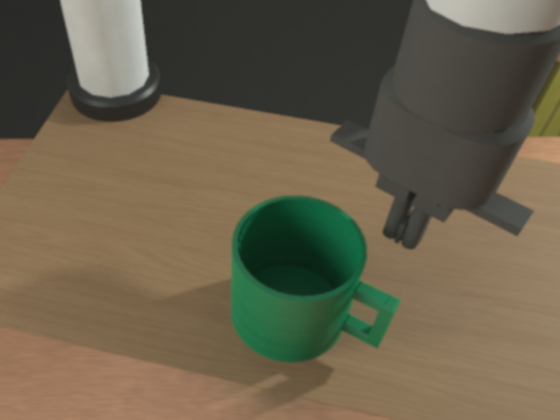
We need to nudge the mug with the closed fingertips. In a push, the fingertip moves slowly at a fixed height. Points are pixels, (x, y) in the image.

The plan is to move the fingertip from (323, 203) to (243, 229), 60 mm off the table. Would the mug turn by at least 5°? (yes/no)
yes
